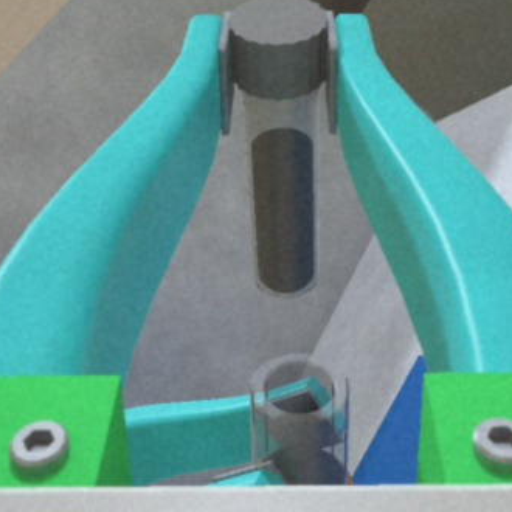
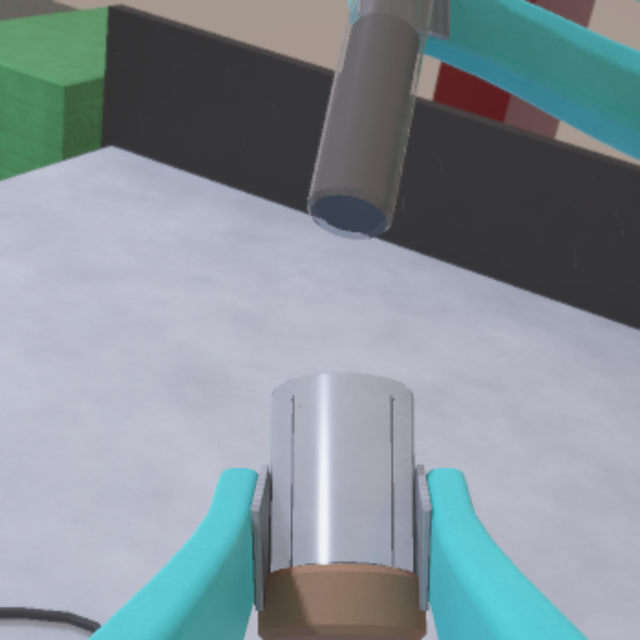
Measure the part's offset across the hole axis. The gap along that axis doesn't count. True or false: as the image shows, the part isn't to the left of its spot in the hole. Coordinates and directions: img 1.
False

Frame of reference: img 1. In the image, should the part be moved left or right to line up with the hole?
Right

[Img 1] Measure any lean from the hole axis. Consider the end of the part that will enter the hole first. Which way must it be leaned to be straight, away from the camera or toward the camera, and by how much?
Toward the camera, 11°

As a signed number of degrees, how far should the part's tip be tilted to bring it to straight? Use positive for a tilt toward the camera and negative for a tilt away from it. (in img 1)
+11°

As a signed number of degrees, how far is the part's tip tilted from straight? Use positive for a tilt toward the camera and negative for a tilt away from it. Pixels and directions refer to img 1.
-11°
